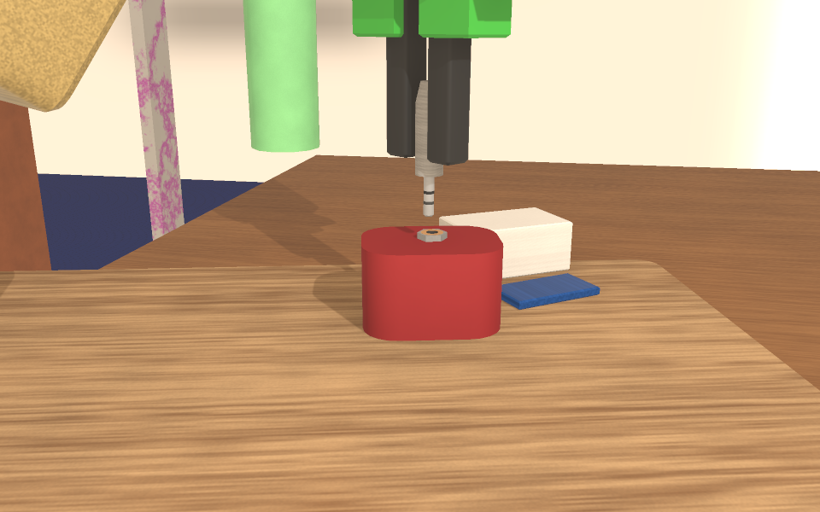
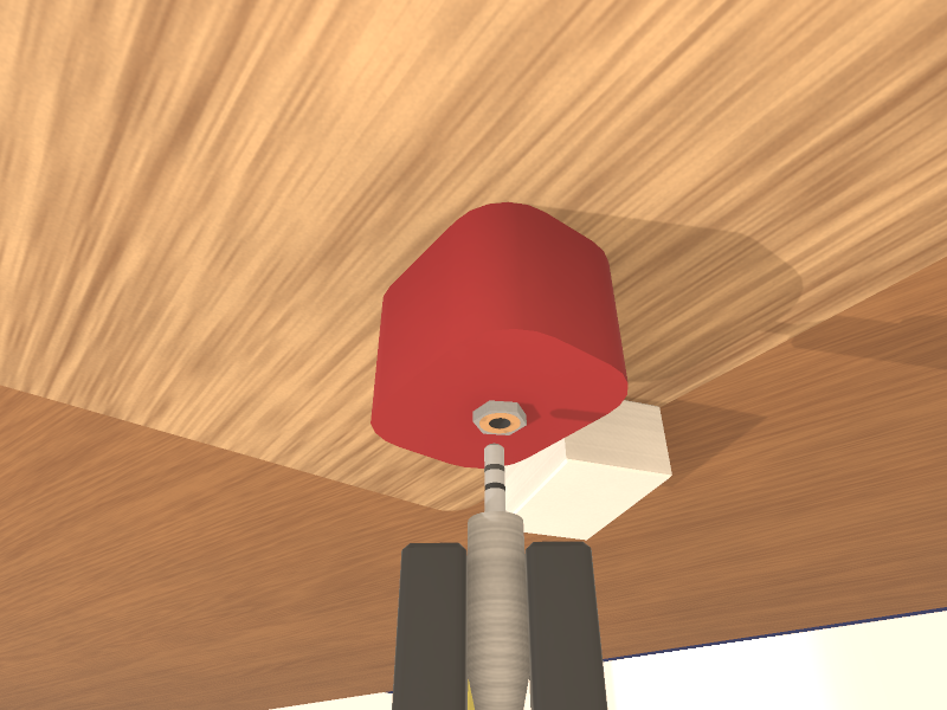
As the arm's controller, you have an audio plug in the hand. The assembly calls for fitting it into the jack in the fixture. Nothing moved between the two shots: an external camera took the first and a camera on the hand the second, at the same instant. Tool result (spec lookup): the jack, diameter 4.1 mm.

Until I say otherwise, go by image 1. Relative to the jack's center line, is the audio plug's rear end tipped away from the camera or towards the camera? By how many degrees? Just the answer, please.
0 deg
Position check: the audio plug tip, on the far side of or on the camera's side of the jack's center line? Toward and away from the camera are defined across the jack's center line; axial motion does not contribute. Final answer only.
Camera's side
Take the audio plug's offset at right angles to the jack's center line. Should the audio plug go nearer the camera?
No
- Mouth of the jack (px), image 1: (432,232)
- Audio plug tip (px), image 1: (428,216)
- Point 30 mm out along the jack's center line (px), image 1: (432,143)
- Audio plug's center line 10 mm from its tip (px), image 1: (428,186)
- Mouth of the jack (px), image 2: (499,423)
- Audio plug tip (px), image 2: (494,446)
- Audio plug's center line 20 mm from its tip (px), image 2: (496,557)
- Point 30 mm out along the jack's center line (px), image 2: (504,585)
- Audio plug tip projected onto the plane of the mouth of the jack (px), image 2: (493,415)
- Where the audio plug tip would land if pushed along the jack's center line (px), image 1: (428,234)
